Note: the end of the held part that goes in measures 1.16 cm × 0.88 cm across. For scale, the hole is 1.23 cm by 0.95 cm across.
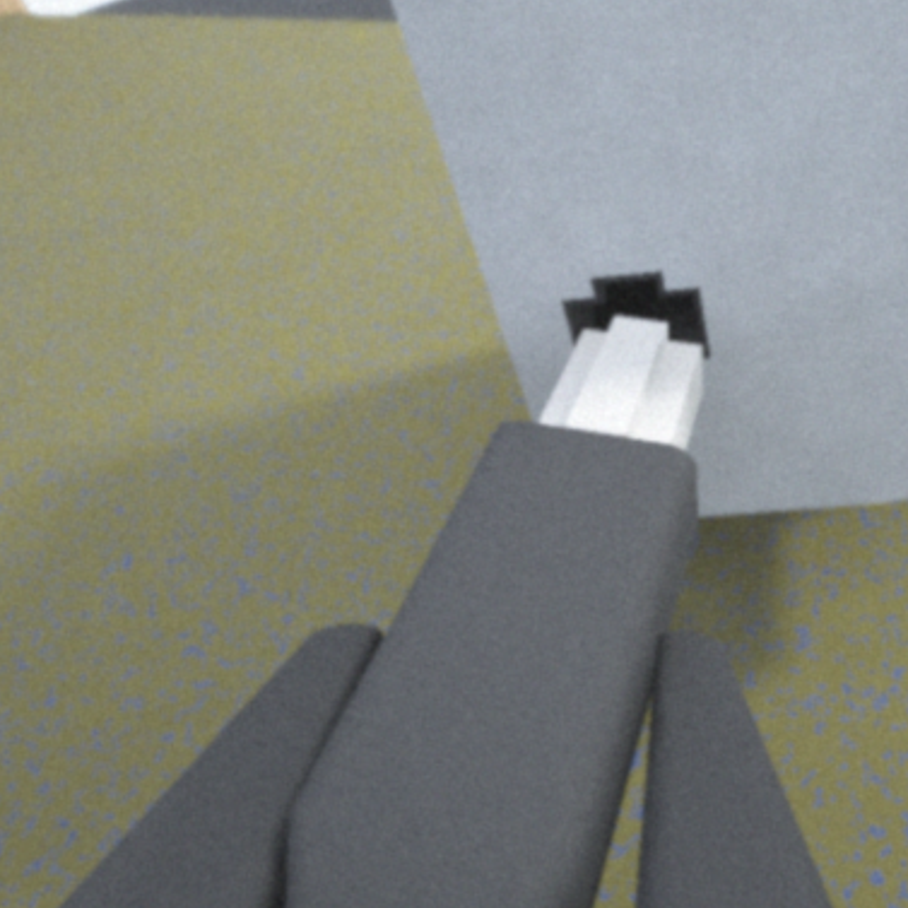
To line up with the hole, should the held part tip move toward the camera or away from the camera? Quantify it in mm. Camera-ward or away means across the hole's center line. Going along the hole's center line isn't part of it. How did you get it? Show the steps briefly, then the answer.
Tip at (644, 361), hole at (637, 329)
Gap along the axis ≈ 3.0 mm
Pushed straight in, it lands at (646, 343)
Its miss has a component of 12.2 px away from the camera
Scale that way ≈ 7.97 px/mm
Offset = 12.2 / 7.97 = 1.5 mm
=> 1.5 mm toward
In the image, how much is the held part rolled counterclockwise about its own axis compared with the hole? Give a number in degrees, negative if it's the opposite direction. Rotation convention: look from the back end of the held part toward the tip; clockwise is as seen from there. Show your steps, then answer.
Across its tip, its midline runs from (588, 353) to (702, 369)
Matched to the hole, that would run from (589, 359) to (701, 363)
So it's rolled about 8° clockwise
=> -8
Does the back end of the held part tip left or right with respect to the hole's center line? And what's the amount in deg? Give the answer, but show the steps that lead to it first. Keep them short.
Tip at (644, 361)
30 mm back along its center line: (540, 627)
If it were straight, that would be at (611, 618)
The difference has a component of 70.3 px left
At about 13.86 px/mm, that's 70.3 / 13.86 = 5.1 mm
Its back end leans asin(5.1 / 30) = 10° that way, so its tip points right
=> 10° left
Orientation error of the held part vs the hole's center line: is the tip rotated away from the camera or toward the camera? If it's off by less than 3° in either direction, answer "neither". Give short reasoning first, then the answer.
If it were straight, the held part would be seen about 38° from end-on
It's seen about 44° from end-on
Its back end leans 44 - 38 = 6° away from the camera, so its tip points toward the camera
=> toward
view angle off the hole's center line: 36°
